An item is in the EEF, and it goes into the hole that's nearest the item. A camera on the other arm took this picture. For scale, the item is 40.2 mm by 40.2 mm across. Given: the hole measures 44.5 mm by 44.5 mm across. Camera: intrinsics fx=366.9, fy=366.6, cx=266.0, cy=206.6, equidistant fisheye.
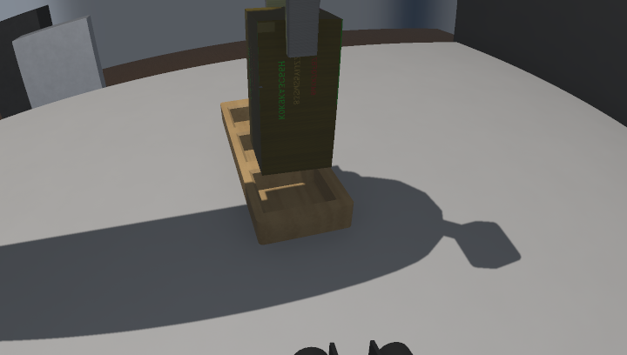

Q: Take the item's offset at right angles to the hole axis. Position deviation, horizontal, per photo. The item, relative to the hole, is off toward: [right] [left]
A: Left

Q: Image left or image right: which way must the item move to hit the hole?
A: Image right

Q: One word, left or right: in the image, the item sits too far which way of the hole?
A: left

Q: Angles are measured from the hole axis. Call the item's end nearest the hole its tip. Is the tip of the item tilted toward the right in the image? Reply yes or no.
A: no

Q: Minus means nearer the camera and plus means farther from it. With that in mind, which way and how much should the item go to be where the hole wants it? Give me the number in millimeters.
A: +2.8 mm

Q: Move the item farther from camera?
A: Yes
